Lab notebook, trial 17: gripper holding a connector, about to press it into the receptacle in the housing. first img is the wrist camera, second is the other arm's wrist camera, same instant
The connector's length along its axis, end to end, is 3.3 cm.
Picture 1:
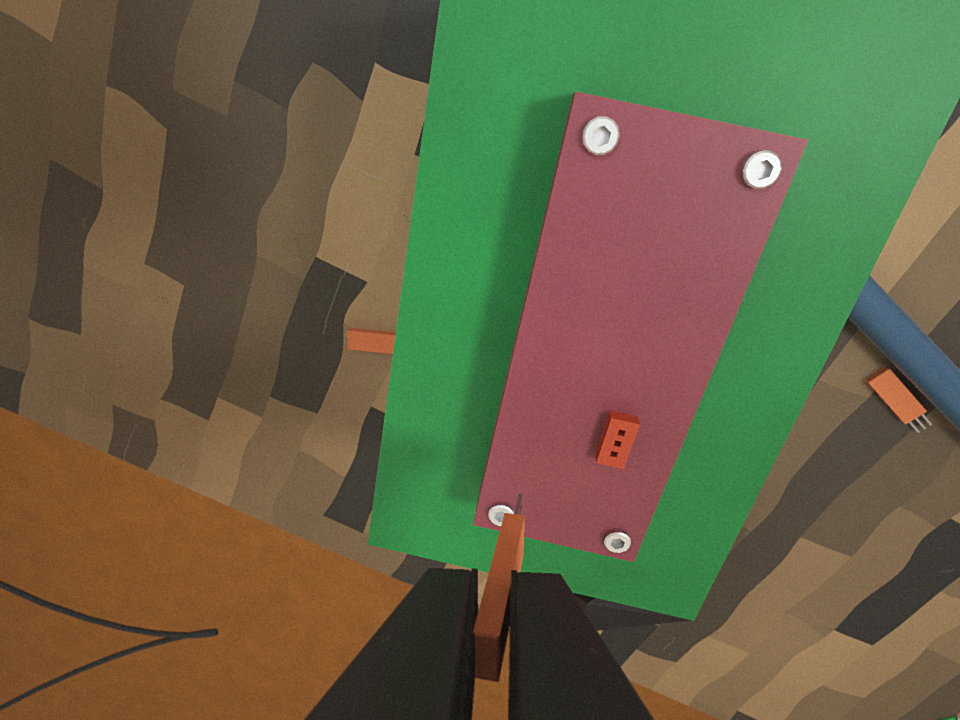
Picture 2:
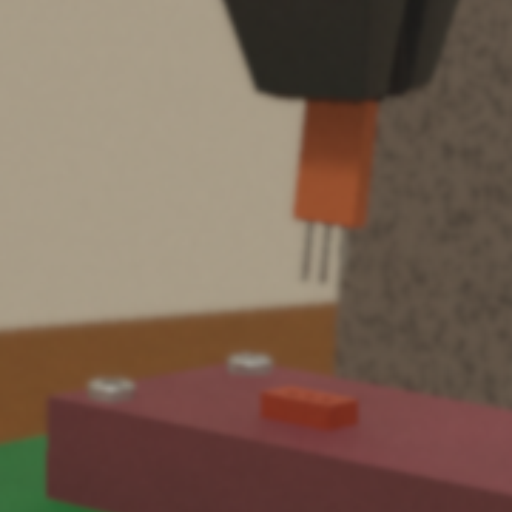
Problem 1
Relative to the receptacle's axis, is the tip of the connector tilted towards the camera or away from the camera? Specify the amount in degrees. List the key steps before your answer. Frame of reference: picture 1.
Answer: Tip at (520, 506)
30 mm back along its center line: (490, 637)
If it were straight, that would be at (509, 645)
The difference has a component of 6.2 px towards the camera
At about 5.12 px/mm, that's 6.2 / 5.12 = 1.2 mm
Its back end leans asin(1.2 / 30) = 2° that way, so its tip points away from the camera
Answer: away, 2 degrees

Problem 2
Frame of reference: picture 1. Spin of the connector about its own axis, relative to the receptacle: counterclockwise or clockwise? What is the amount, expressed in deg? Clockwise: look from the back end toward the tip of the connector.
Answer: counterclockwise, 11 degrees

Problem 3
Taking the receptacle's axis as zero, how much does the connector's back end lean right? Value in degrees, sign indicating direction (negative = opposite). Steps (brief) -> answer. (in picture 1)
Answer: Tip at (520, 506)
30 mm back along its center line: (490, 637)
If it were straight, that would be at (509, 645)
The difference has a component of 18.2 px left
At about 7.1 px/mm, that's 18.2 / 7.1 = 2.6 mm
Its back end leans asin(2.6 / 30) = 5° that way, so its tip points right
Answer: -5

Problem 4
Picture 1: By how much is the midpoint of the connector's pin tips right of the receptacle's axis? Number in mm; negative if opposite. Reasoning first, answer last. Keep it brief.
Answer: Tip at (520, 506), receptacle at (617, 444)
Gap along the axis ≈ 10.3 mm
Pushed straight in, it lands at (522, 474)
Its miss has a component of 96.1 px left
Scale that way ≈ 5.03 px/mm
Offset = 96.1 / 5.03 = 19.1 mm
Answer: -19.1

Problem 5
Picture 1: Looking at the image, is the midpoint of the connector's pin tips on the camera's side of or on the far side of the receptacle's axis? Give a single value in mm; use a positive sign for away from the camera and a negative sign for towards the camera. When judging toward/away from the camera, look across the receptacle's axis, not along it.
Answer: 6.6

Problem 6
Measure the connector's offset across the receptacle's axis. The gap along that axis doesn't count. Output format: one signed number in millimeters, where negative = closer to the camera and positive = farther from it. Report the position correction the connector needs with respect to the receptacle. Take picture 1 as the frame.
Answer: -6.6

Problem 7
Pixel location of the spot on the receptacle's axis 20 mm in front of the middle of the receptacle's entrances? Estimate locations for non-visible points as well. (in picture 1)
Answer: (631, 510)

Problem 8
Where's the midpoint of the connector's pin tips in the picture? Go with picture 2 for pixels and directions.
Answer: (322, 284)

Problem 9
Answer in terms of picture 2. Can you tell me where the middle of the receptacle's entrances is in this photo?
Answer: (309, 395)

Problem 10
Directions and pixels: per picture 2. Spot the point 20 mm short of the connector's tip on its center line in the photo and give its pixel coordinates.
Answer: (339, 126)

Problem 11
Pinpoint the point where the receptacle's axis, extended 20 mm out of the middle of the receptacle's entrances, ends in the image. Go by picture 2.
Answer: (315, 229)

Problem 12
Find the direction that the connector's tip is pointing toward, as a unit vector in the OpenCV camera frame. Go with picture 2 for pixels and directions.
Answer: [-0.11, 0.99, 0.05]

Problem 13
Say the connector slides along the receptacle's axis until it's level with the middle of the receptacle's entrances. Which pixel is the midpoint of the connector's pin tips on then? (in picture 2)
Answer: (319, 364)

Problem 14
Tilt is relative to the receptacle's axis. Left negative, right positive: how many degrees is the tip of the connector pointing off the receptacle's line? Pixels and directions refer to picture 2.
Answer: -4°

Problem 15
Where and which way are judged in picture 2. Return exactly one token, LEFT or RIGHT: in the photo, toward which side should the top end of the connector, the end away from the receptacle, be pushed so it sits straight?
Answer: LEFT

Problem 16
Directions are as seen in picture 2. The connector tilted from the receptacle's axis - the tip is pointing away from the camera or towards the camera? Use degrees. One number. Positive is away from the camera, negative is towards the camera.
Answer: -4

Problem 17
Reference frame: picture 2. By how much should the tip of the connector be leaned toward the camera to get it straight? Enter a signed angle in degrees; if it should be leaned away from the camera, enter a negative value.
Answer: -4°
